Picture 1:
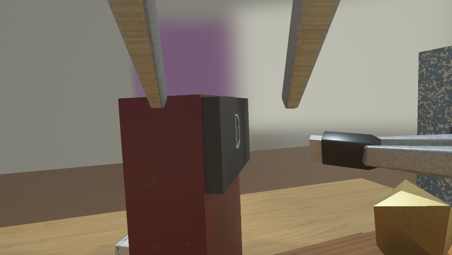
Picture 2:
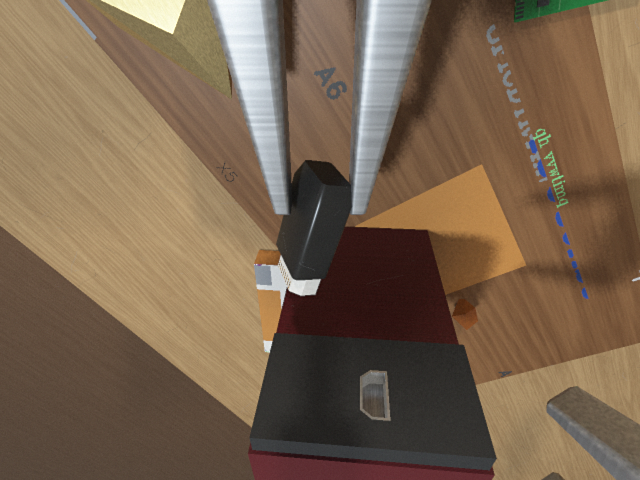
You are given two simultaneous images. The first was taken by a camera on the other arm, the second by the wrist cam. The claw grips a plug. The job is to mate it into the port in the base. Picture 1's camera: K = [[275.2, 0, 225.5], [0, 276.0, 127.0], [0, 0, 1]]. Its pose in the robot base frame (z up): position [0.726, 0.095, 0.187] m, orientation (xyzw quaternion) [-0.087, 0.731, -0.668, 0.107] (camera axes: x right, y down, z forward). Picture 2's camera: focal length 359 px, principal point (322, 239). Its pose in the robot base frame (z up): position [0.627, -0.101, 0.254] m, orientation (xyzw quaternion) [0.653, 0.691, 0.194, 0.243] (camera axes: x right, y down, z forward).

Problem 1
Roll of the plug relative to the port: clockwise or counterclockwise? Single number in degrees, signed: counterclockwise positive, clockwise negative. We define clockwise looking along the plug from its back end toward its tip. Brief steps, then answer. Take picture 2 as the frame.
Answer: Across its tip, its midline runs from (283, 278) to (305, 277)
Matched to the port, that would run from (282, 274) to (306, 280)
So it's rolled about 28° counterclockwise
Final answer: 28

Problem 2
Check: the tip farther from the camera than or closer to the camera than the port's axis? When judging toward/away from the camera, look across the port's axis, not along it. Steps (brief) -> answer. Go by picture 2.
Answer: Picture 2: tip at (294, 277), port at (374, 393)
Picture 1: tip at (311, 146), port at (237, 131)
Let g be the gap along the axis, d the offset away from picture 2's camera, and s the offset to the right in picture 2
s ≈ -33.2 mm
In picture 2 it looks 34.2 mm out along the axis: 0.52 g + 0.84 d + 0.16 s = 34.2
In picture 1 it looks 54.6 mm out along the axis: 0.98 g + 0.03 d - 0.2 s = 54.6
Solving: g = 48.4 mm, d = 17.1 mm
Final answer: farther

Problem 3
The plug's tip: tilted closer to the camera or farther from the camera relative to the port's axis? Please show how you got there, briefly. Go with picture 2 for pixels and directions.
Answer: If it were straight, the plug would be seen about 48° from end-on
It's seen about 51° from end-on
Its back end leans 51 - 48 = 3° farther from the camera, so its tip points closer to the camera
Final answer: closer

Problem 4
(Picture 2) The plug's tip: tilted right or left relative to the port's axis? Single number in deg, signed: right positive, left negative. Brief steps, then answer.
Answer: Tip at (294, 277)
30 mm back along its center line: (315, 211)
If it were straight, that would be at (290, 210)
The difference has a component of 24.5 px right
At about 2.95 px/mm, that's 24.5 / 2.95 = 8.3 mm
Its back end leans asin(8.3 / 30) = 16° that way, so its tip points left
Final answer: -16
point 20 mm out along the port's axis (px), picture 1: (268, 130)
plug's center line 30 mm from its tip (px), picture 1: (355, 151)
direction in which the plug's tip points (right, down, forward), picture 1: [-0.87, -0.07, 0.49]
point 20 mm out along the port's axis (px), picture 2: (378, 364)
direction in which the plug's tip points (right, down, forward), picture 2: [-0.27, 0.80, 0.53]
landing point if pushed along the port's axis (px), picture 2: (299, 356)
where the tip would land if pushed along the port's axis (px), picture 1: (246, 146)

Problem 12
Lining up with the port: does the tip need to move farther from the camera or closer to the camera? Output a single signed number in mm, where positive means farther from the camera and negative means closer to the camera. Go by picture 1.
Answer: -35.5

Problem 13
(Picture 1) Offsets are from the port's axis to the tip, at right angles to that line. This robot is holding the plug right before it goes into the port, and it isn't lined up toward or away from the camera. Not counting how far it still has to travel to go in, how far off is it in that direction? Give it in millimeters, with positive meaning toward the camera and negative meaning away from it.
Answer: -35.5 mm
